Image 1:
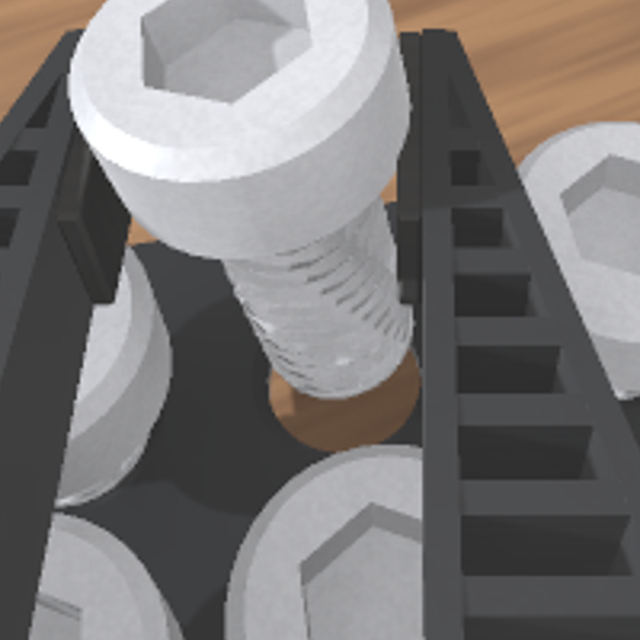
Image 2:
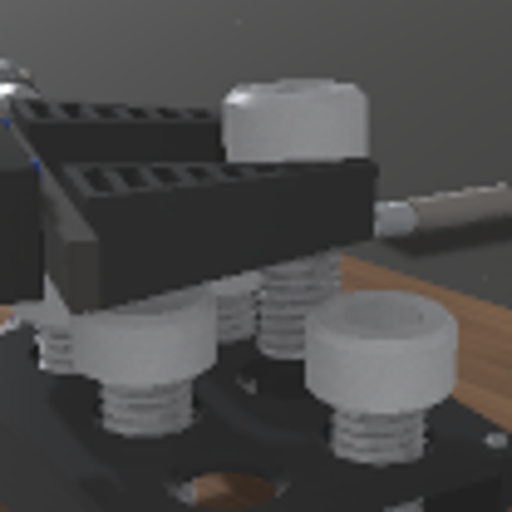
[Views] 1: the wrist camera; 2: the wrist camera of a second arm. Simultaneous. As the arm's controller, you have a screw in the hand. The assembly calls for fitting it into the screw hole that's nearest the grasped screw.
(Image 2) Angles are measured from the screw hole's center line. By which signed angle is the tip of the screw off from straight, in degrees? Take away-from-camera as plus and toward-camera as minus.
-8°

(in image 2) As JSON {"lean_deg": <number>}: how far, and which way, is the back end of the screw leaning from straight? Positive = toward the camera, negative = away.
{"lean_deg": -8}

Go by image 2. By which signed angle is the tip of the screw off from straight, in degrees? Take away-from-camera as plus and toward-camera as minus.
-8°

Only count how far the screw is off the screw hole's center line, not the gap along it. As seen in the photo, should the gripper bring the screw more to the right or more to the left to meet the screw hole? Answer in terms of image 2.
It should bring it more to the left.

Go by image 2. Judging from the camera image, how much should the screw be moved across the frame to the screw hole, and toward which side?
2.4 mm toward the left

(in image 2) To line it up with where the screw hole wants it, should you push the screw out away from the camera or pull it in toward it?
Pull in

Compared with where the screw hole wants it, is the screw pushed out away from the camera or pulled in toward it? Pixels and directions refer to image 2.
Pushed out
